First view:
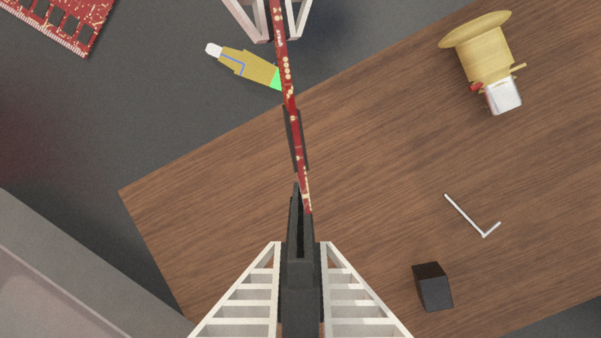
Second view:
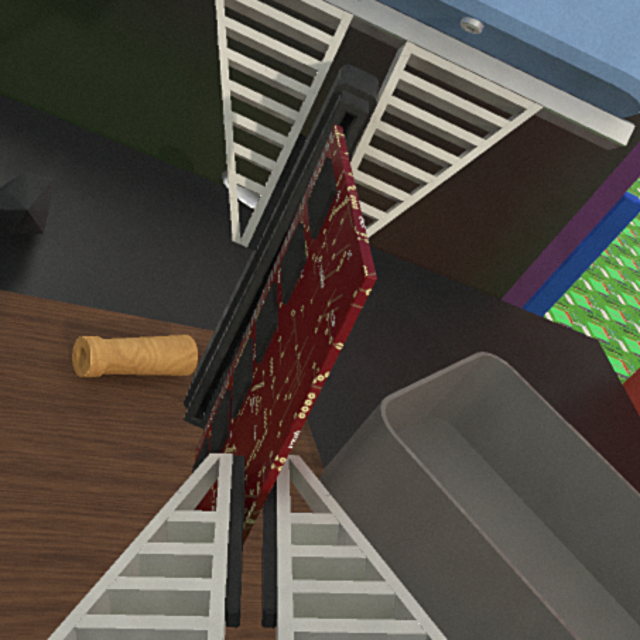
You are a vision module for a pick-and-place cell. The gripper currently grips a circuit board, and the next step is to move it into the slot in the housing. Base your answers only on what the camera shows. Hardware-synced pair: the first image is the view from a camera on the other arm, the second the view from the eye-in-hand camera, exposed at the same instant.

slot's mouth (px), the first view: (300, 209)
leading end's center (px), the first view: (299, 178)
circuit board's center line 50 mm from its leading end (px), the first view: (276, 28)
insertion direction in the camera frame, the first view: [0.00, 0.98, 0.18]
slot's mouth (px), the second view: (265, 283)
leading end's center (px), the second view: (261, 304)
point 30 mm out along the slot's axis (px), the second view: (244, 353)
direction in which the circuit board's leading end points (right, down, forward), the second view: [0.00, -0.50, 0.86]
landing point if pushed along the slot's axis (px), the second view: (268, 281)
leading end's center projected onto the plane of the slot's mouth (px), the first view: (299, 209)
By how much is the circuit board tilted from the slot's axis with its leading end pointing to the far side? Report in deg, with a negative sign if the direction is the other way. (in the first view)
0
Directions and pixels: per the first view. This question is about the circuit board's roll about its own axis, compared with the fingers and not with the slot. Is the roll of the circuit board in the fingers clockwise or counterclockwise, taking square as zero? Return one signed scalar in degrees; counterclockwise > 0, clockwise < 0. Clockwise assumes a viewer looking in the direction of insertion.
-19
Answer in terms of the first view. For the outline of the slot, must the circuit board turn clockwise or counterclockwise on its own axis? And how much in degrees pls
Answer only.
clockwise, 3°
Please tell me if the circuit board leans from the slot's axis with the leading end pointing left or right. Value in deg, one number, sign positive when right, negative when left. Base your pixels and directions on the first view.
9
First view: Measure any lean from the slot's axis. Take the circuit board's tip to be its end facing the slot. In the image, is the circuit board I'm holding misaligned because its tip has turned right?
Yes
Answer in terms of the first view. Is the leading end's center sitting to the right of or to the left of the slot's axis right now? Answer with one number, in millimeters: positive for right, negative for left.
-0.3
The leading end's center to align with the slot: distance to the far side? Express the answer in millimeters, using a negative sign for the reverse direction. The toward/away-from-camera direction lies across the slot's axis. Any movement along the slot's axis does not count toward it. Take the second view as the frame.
0.5
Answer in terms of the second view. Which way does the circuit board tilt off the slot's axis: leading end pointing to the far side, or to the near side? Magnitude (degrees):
near side, 1°
